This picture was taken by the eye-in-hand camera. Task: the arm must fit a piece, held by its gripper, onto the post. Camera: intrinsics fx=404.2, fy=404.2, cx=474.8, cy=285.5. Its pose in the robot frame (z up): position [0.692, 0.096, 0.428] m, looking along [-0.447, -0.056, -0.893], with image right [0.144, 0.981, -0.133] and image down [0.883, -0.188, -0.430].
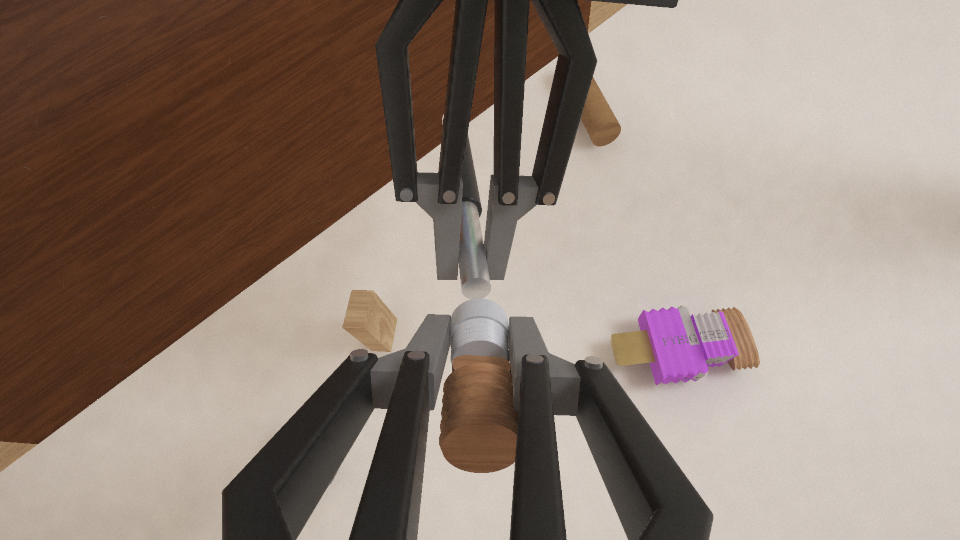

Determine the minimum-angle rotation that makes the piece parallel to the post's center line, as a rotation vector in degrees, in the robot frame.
[-1, 12, 3]
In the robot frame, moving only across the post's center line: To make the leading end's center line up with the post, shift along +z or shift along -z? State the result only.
+z
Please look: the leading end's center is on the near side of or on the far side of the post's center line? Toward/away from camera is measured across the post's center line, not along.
Far side
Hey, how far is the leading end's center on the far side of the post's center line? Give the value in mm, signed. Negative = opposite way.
4.0
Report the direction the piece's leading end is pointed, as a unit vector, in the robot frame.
[-0.85, 0.05, -0.52]
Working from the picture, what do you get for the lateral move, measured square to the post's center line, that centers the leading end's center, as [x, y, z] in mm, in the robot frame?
[-1.3, 0.8, 3.7]
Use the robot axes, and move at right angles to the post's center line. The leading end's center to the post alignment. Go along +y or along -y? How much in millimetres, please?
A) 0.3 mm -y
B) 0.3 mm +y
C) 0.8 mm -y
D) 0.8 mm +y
D
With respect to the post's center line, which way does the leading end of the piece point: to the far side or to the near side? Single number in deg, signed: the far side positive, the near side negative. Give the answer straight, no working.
12
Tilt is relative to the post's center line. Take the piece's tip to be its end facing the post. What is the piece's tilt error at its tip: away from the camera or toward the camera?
The tip is off by 12° away from the camera.
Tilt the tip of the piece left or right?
Left
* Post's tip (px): (476, 289)
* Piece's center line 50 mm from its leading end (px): (481, 440)
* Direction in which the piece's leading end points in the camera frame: [0.00, -0.54, 0.84]
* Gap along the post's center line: 12.8 mm
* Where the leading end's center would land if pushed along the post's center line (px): (476, 296)
